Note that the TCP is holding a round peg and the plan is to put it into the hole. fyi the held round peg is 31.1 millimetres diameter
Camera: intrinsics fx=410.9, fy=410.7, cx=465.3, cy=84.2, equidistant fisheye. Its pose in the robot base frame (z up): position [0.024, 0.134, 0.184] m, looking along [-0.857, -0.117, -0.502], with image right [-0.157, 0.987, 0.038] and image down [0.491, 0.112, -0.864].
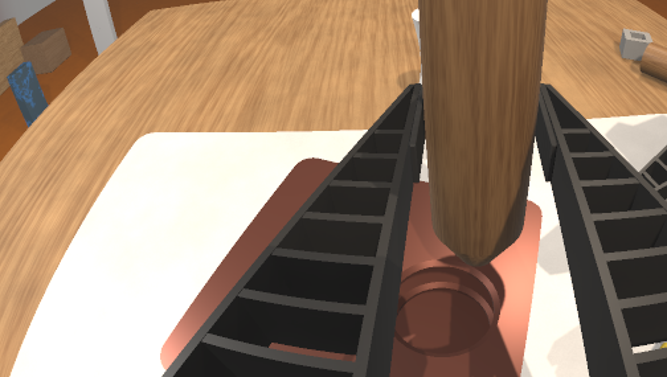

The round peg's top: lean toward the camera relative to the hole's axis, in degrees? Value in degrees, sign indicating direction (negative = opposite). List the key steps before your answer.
Tip at (476, 252)
50 mm back along its center line: (479, 146)
If it were straight, that would be at (486, 149)
The difference has a component of 2.8 px away from the camera
At about 2.16 px/mm, that's 2.8 / 2.16 = 1.3 mm
Its top leans asin(1.3 / 50) = 1° that way, so its tip points toward the camera
=> -1

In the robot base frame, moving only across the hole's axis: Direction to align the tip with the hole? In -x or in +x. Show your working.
Move right ≈ -11.5 mm, along [-0.12, 0.99, 0.00]
Move away from the camera ≈ -20.6 mm, along [-0.99, -0.12, 0.00]
x: -11.5 × -0.12 + -20.6 × -0.99 = 21.8 mm
=> +x

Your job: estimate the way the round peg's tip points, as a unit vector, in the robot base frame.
[0.02, 0.04, -1.00]

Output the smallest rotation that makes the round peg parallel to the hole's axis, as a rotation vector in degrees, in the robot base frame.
[-2, 1, 0]

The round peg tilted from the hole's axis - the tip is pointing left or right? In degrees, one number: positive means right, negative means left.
2

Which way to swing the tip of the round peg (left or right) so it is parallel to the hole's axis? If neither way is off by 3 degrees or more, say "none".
none

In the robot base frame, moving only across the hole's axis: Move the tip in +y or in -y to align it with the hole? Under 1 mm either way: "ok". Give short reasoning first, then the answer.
Move right ≈ -11.5 mm, along [-0.12, 0.99, 0.00]
Move away from the camera ≈ -20.6 mm, along [-0.99, -0.12, 0.00]
y: -11.5 × 0.99 + -20.6 × -0.12 = -8.9 mm
=> -y

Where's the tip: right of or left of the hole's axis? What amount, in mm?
11.5 mm right

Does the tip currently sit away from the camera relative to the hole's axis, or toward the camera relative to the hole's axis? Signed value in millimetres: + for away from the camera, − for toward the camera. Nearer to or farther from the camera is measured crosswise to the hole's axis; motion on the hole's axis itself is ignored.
20.6

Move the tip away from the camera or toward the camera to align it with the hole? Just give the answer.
Toward

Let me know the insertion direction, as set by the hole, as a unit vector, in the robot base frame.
[0.00, 0.00, -1.00]
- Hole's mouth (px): (441, 305)
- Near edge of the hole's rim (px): (437, 351)
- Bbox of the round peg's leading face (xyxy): [459, 239, 494, 266]
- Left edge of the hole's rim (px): (389, 300)
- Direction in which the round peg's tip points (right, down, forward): [0.00, 0.88, 0.48]
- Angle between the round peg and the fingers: 90 degrees
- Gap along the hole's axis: 4.9 mm
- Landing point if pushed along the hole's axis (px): (476, 260)
